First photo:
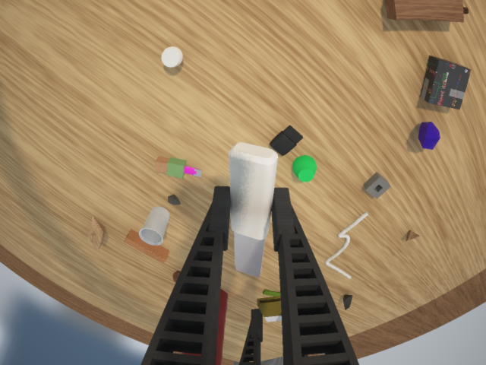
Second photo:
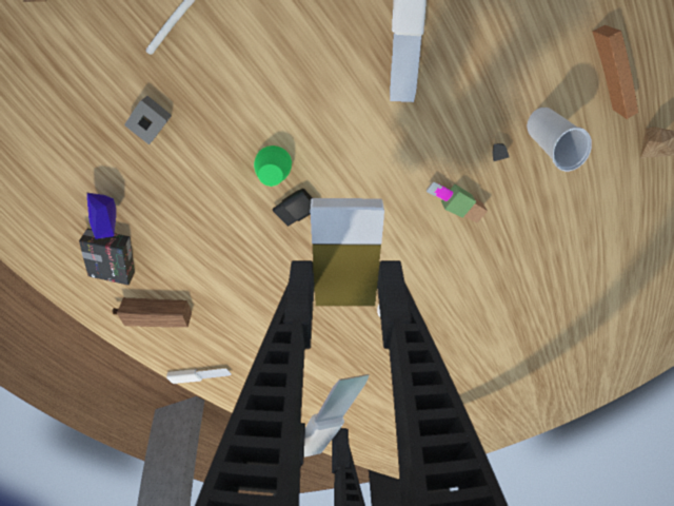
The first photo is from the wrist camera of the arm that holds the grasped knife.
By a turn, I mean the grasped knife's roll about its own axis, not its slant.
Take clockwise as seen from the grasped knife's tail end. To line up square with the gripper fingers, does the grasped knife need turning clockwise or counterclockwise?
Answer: Counterclockwise
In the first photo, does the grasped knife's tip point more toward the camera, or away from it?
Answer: Away
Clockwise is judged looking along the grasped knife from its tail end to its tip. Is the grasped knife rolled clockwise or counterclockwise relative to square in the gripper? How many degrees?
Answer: Clockwise, 20.6 deg
